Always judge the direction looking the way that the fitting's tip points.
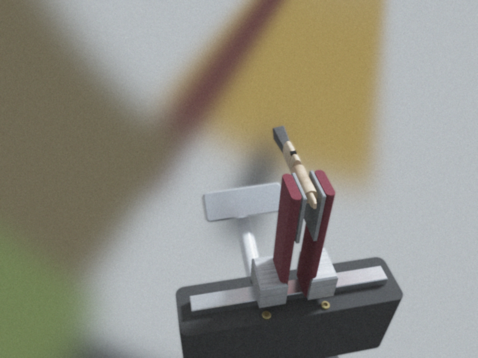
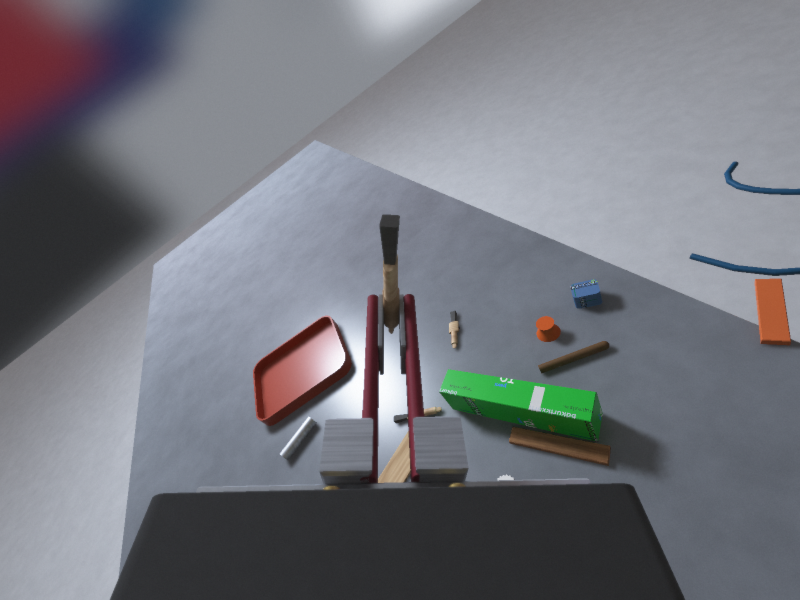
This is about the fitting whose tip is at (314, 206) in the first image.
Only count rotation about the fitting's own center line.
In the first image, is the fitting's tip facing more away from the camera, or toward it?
Toward
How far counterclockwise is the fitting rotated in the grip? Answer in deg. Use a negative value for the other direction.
-9
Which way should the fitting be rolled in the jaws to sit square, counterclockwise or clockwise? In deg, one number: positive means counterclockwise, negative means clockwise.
9
